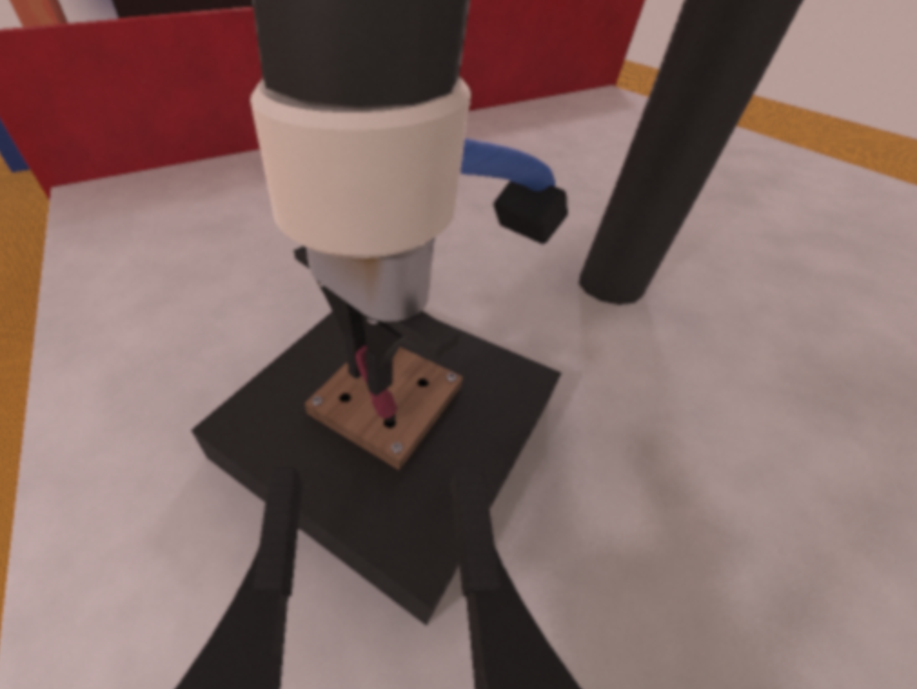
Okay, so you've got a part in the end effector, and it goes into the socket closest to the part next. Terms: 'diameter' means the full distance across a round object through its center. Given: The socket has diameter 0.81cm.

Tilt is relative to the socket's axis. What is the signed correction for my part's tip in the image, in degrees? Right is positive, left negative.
-16.1°
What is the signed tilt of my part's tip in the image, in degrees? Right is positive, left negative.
16.1°
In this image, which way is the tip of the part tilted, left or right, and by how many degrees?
Right, 16.1 degrees
